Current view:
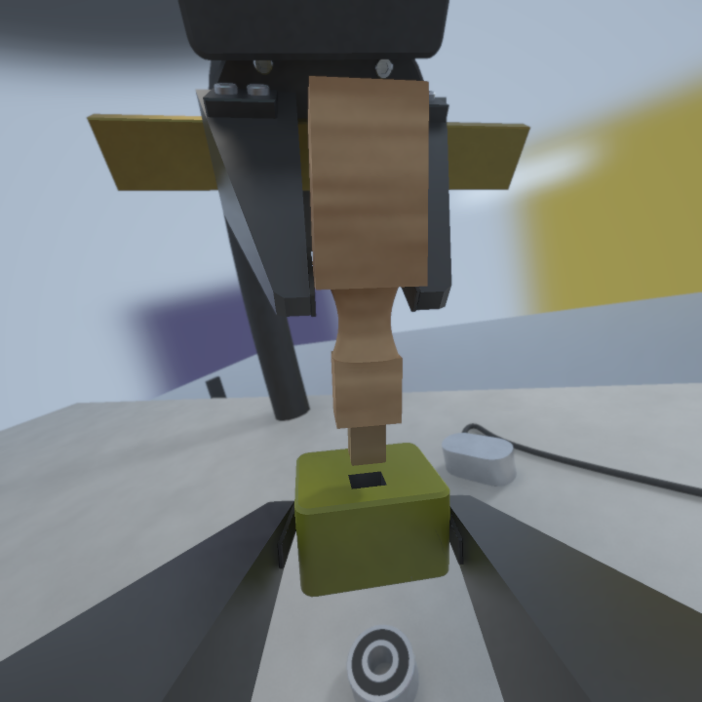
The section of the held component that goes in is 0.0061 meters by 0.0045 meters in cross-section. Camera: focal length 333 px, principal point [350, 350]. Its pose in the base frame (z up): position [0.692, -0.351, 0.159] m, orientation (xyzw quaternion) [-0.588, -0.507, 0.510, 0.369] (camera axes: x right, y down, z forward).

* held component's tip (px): [366, 457]
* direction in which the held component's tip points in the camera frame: [0.03, 0.97, 0.25]

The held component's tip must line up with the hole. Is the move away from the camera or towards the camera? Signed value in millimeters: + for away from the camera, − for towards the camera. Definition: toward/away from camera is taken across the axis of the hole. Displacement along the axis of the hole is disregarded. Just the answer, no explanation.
-0.1
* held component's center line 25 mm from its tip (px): [364, 321]

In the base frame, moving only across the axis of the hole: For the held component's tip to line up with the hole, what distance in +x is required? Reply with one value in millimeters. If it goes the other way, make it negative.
0.1

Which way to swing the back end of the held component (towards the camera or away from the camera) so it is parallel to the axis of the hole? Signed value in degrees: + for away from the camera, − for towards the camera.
5

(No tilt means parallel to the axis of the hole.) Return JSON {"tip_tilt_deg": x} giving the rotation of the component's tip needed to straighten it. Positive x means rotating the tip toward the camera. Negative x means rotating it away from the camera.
{"tip_tilt_deg": 5}
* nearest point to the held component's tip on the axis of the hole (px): [366, 457]

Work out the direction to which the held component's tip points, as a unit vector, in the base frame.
[-0.03, -0.20, -0.98]
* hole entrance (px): [366, 479]

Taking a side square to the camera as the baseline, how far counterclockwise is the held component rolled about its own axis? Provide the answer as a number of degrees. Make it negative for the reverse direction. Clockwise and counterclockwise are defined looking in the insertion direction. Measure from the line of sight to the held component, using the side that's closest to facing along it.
10

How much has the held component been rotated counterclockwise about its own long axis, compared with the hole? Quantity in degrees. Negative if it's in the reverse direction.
-1

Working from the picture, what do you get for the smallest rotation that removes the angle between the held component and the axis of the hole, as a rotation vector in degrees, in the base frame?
[1, -5, 1]
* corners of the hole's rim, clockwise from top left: [348, 474], [380, 471], [387, 485], [351, 489]
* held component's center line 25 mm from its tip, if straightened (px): [361, 320]

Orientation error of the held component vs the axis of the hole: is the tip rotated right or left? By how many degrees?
1° left

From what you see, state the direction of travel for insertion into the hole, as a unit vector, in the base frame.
[0.05, -0.19, -0.98]
